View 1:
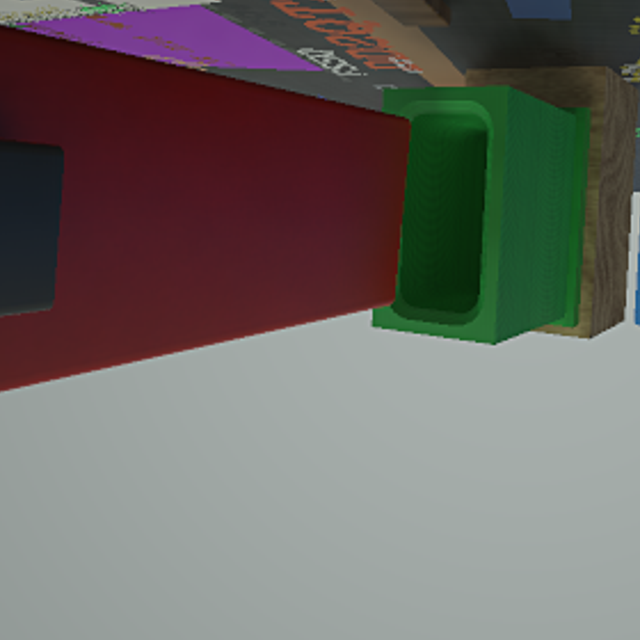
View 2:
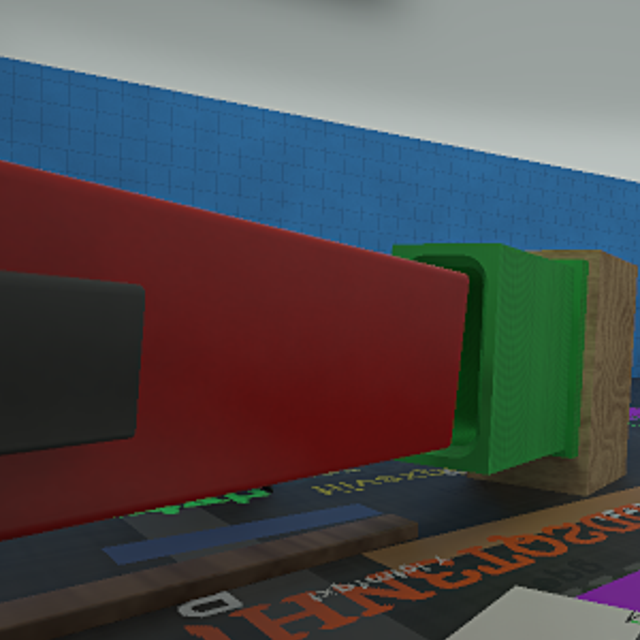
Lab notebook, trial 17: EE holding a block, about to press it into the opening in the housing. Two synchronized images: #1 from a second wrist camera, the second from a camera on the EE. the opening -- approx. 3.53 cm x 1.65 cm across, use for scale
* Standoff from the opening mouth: 10 mm
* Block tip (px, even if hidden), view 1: (375, 208)
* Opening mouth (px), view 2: (438, 355)
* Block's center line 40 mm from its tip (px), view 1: (161, 208)
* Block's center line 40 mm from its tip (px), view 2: (235, 354)

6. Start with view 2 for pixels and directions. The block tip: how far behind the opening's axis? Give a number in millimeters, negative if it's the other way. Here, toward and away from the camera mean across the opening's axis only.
-6
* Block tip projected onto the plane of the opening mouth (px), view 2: (464, 357)
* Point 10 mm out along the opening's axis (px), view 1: (405, 211)
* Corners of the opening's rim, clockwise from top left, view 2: (408, 265), (479, 265), (469, 449), (400, 440)
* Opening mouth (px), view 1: (436, 212)

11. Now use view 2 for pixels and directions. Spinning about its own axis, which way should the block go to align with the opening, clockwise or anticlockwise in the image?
It should go anticlockwise.

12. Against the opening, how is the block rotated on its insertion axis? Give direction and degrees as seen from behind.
Clockwise 4°
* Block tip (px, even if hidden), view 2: (434, 358)

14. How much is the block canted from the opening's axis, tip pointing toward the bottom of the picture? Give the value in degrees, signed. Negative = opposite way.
1

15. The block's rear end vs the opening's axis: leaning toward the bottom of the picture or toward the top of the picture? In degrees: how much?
Up, 1 degree
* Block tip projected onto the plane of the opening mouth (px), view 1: (407, 209)
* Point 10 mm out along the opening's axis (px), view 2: (406, 355)

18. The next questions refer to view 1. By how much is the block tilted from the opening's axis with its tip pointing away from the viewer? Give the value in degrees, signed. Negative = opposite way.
0
